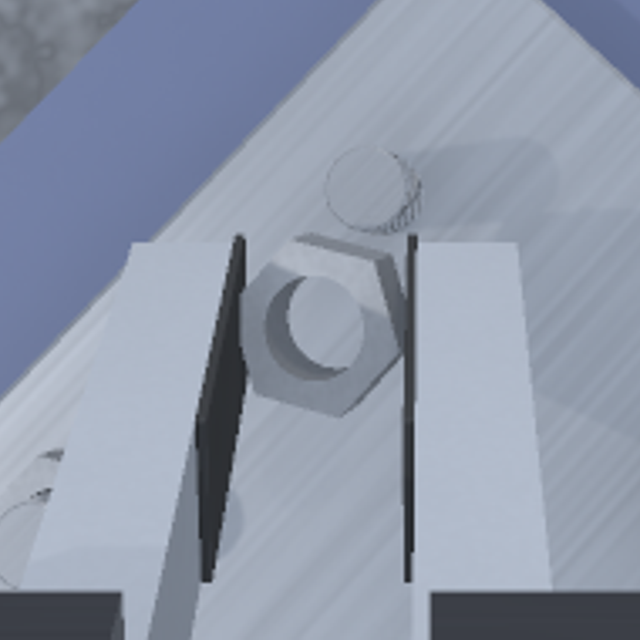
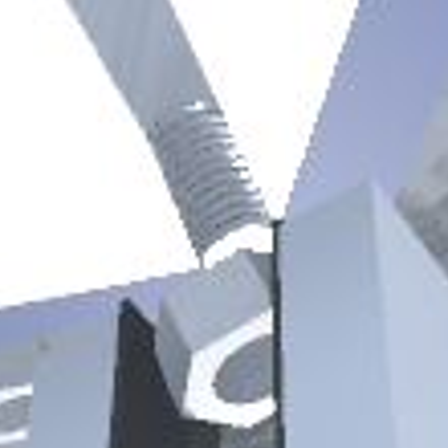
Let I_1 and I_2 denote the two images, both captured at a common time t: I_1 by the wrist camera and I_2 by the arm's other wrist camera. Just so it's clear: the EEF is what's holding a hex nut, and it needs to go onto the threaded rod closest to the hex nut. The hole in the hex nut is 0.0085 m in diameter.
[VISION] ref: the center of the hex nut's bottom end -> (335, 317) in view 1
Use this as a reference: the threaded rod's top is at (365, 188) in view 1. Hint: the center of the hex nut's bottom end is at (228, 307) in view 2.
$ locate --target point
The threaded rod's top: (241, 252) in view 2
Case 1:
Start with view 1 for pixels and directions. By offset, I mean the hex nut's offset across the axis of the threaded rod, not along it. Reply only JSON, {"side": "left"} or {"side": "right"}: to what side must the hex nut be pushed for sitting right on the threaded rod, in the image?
{"side": "right"}
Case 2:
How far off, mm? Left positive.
1.1 mm
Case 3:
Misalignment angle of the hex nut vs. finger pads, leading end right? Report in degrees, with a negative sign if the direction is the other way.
12
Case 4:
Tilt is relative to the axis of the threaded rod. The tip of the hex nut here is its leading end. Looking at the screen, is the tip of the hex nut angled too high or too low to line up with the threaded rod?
Too high
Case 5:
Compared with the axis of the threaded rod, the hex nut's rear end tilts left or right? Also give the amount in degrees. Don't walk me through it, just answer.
7° left
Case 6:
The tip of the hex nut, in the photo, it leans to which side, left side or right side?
right
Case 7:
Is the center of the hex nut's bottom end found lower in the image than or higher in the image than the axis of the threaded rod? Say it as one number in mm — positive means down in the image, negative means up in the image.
11.3
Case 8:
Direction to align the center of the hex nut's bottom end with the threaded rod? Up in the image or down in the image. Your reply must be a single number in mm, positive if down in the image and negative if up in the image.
-11.3
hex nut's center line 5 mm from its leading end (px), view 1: (319, 325)
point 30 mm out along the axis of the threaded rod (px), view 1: (313, 170)
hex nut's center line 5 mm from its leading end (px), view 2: (253, 352)
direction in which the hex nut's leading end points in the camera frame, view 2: [-0.40, -0.74, 0.54]
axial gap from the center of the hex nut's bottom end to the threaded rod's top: 10.4 mm
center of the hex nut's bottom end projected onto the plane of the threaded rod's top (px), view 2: (185, 206)
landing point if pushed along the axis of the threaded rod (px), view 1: (352, 314)
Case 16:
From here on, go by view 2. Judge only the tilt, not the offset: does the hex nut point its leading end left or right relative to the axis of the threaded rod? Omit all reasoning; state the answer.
left
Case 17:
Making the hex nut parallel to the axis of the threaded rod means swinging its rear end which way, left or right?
left
